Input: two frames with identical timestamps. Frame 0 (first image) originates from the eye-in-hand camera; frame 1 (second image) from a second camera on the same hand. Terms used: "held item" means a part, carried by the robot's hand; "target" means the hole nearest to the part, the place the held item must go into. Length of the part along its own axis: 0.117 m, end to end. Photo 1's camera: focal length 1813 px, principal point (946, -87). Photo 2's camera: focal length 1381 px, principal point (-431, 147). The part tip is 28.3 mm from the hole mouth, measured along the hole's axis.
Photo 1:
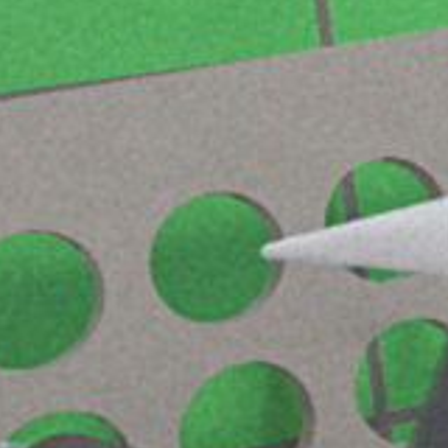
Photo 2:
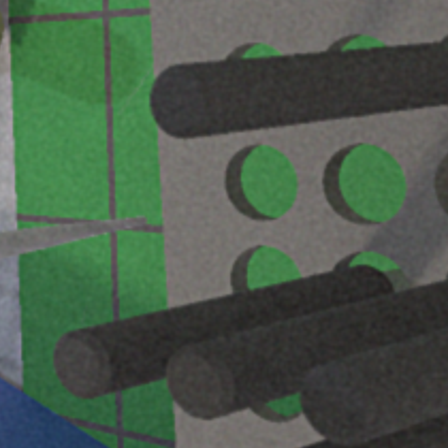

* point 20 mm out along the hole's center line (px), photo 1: (276, 252)
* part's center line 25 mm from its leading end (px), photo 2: (28, 240)
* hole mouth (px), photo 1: (218, 257)
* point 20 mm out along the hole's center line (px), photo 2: (181, 195)
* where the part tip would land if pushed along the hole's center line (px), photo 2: (258, 200)
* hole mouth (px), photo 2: (260, 182)
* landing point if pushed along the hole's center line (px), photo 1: (187, 259)
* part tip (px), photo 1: (269, 251)
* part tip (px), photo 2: (143, 220)
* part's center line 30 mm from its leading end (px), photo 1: (390, 240)
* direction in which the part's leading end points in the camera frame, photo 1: [-0.57, 0.17, 0.80]
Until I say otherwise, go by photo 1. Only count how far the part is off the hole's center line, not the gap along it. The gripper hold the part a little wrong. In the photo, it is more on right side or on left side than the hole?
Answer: Left side
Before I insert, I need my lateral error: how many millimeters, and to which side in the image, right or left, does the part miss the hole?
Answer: 3 mm, left
